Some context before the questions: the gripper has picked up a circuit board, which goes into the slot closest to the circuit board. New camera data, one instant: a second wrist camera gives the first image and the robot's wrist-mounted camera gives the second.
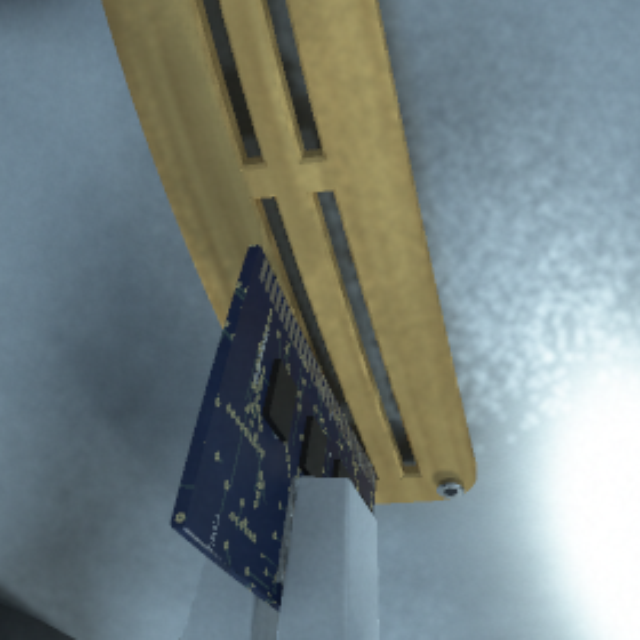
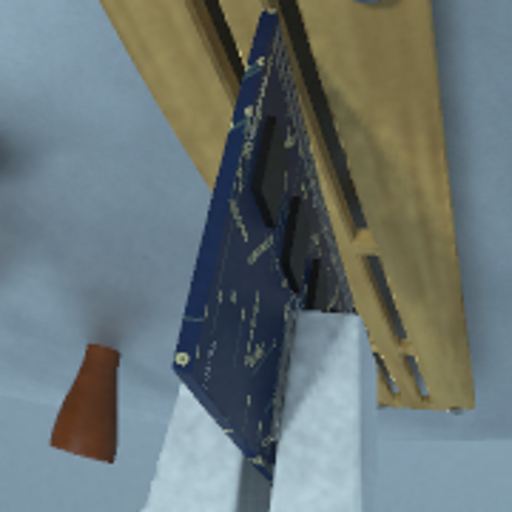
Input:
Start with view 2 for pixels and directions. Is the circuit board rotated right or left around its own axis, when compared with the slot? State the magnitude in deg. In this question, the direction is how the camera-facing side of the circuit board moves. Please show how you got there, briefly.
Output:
Across its leading end, its midline runs from [309, 188] to [322, 189]
Matched to the slot, that would run from [309, 188] to [322, 189]
So it's rolled about 0°
So: 0 degrees

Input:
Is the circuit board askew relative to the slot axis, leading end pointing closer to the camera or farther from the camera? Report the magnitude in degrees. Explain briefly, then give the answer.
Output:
Leading end at [316, 189]
10 mm back along its center line: [305, 256]
If it were straight, that would be at [305, 261]
The difference has a component of 4.0 px closer to the camera
At about 2.57 px/mm, that's 4.0 / 2.57 = 1.6 mm
Its back end leans asin(1.6 / 10) = 9° that way, so its leading end points farther from the camera
So: farther, 9 degrees

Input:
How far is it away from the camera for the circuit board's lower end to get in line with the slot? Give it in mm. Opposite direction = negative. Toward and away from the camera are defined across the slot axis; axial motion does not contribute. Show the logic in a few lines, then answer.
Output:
View 2: leading end at [316, 189], slot at [330, 152]
View 1: leading end at [324, 385], slot at [322, 366]
Let g be the gap along the axis, d the offset away from view 2's camera, and s the offset to the right in view 2
s ≈ -1.0 mm
In view 2 it looks 5.0 mm out along the axis: 0.9 g + 0.44 d = 5.0
In view 1 it looks 3.0 mm out along the axis: 0.74 g - 0.66 d + 0.11 s = 3.0
Solving: g = 5.1 mm, d = 1.0 mm
So: -1.0
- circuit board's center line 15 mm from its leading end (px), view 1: [311, 468]
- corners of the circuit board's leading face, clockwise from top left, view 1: [252, 250], [263, 249], [375, 470], [367, 470]
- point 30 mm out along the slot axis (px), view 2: [297, 378]
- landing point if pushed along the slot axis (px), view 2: [321, 154]
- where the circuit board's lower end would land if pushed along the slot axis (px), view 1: [328, 362]

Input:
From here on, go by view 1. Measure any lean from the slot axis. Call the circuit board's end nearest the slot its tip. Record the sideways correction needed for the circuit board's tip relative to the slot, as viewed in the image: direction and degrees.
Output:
Right, 2°

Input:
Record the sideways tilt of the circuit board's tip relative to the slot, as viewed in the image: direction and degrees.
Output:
Left, 2°

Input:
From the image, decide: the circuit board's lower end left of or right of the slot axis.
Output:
right

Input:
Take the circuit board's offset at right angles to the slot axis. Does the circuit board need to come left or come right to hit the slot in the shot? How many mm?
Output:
Left, 0.8 mm
